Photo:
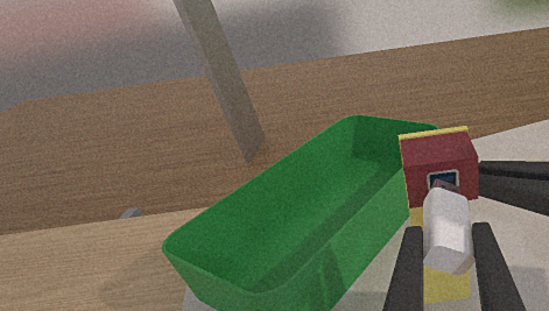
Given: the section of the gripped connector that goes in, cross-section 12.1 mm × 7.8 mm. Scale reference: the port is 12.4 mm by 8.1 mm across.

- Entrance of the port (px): (443, 180)
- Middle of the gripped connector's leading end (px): (444, 188)
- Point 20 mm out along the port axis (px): (450, 206)
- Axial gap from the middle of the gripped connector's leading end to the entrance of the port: 3.4 mm
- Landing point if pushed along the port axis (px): (443, 184)
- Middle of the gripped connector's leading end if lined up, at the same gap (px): (444, 184)
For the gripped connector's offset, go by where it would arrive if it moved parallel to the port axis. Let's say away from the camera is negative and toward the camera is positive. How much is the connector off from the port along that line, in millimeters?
-2.3 mm
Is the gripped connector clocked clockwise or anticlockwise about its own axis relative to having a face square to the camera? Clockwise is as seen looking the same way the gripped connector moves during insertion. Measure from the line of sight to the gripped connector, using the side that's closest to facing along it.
Clockwise
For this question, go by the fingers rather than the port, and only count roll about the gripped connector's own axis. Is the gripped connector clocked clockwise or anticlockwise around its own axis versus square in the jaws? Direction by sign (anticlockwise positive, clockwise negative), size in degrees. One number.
-28
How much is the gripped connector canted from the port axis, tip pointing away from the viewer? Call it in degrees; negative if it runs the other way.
-2
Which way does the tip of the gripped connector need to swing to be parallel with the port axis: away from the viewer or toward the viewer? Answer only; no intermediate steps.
Away
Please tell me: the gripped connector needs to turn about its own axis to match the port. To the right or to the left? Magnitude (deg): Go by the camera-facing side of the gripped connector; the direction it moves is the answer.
28° left
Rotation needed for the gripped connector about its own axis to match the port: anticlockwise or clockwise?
Anticlockwise
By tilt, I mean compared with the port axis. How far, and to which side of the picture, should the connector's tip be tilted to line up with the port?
7° to the left
